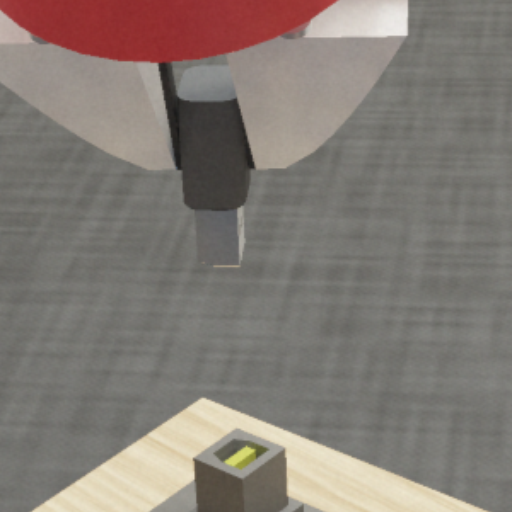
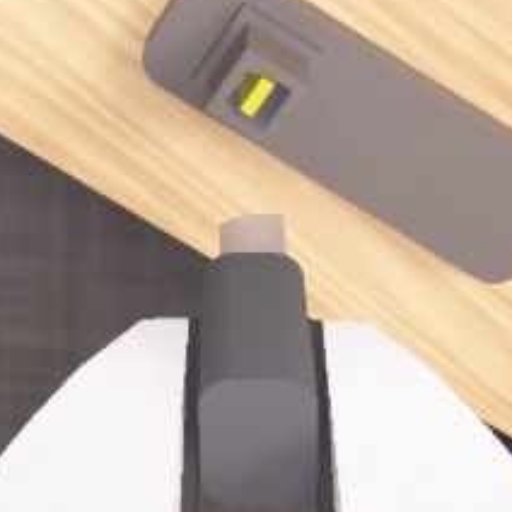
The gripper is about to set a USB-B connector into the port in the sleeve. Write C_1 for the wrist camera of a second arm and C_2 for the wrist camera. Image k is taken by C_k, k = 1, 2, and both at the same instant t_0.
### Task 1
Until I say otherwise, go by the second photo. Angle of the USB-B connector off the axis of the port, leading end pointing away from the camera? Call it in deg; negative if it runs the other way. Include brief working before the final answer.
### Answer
If it were straight, the USB-B connector would be seen about 31° from end-on
It's seen about 32° from end-on
Its tail end leans 32 - 31 = 1° further from the camera, so its leading end points nearer to the camera
Answer: -1
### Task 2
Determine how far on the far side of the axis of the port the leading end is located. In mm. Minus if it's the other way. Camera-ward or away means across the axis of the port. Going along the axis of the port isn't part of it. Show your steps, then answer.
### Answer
The second photo: leading end at (251, 243), port at (257, 99)
The first photo: leading end at (221, 255), port at (239, 452)
Let g be the gap along the axis, d the offset away from the second photo's camera, and s the offset to the right in the second photo
s ≈ -0.9 mm
In the second photo it looks 16.7 mm out along the axis: 0.39 g + 0.92 d + 0.01 s = 16.7
In the first photo it looks 33.9 mm out along the axis: 0.83 g - 0.55 d - 0.08 s = 33.9
Solving: g = 41.2 mm, d = 0.7 mm
Answer: 0.7
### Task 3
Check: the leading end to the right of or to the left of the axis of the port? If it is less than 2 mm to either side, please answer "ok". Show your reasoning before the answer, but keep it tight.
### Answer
Leading end at (251, 243), port at (257, 99)
Gap along the axis ≈ 41.2 mm
Pushed straight in, it lands at (251, 104)
Its miss has a component of 6.1 px to the left
Scale that way ≈ 6.44 px/mm
Offset = 6.1 / 6.44 = 0.9 mm
Answer: ok
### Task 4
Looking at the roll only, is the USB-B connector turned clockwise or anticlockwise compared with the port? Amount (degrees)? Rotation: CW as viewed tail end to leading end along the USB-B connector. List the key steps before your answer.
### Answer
Across its leading end, its midline runs from (220, 243) to (283, 243)
Matched to the port, that would run from (225, 228) to (277, 258)
So it's rolled about 34° anticlockwise
Answer: Anticlockwise, 34°
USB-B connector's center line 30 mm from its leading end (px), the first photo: (212, 92)
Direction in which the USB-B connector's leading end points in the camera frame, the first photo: [0.06, 0.81, 0.58]
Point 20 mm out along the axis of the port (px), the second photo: (258, 156)
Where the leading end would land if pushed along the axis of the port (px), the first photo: (233, 455)
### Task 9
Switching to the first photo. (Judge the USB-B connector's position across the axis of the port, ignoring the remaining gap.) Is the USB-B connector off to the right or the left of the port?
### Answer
It's off to the left.
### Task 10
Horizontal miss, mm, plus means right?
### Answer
-1.1 mm
